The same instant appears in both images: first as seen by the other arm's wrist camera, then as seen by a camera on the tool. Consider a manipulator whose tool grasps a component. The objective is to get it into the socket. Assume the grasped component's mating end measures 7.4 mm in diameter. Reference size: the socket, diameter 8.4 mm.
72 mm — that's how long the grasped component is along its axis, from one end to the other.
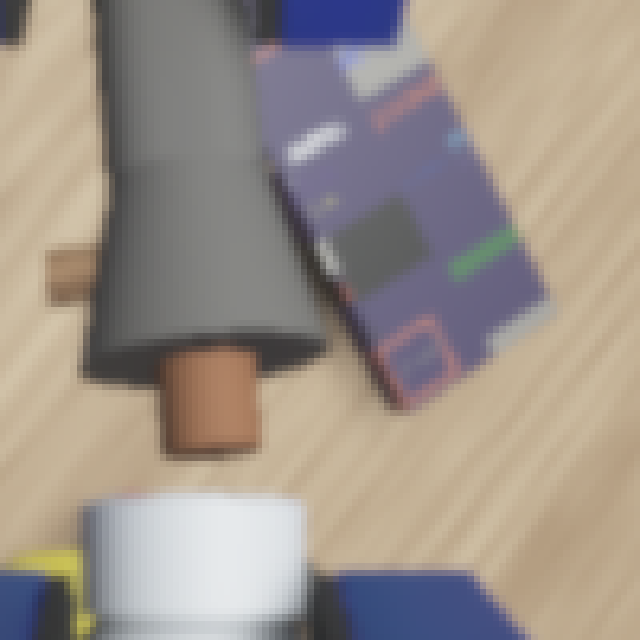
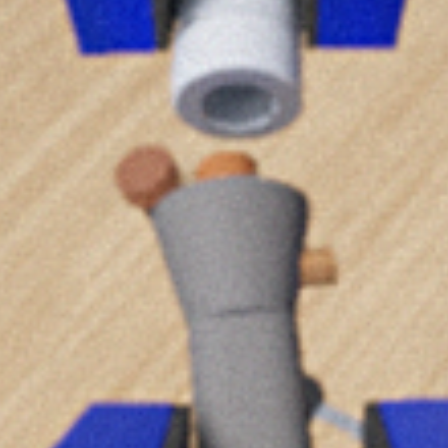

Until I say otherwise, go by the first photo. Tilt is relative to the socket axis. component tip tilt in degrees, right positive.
5.4
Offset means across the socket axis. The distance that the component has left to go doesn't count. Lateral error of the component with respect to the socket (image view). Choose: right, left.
Right
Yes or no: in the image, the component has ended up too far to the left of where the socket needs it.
No
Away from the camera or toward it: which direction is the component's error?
Away from the camera.
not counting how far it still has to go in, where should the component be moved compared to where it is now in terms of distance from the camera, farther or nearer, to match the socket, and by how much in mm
nearer, 6 mm
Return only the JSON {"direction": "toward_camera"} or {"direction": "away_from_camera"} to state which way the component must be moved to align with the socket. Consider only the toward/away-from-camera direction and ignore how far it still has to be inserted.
{"direction": "toward_camera"}
